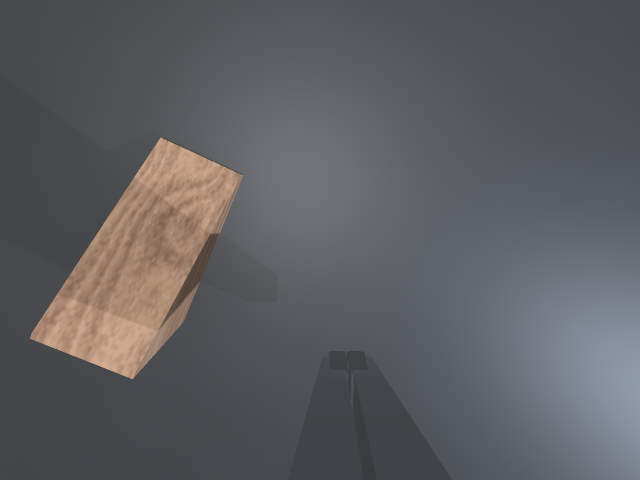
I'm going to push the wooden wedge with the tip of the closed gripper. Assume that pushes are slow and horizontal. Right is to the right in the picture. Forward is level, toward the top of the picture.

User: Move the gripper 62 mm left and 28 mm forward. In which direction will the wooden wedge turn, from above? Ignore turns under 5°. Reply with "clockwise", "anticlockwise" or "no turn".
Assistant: no turn

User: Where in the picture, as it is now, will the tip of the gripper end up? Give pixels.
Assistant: [169, 292]

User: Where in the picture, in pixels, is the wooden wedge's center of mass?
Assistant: [149, 266]

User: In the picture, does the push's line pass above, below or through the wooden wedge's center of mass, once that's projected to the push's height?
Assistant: Through it
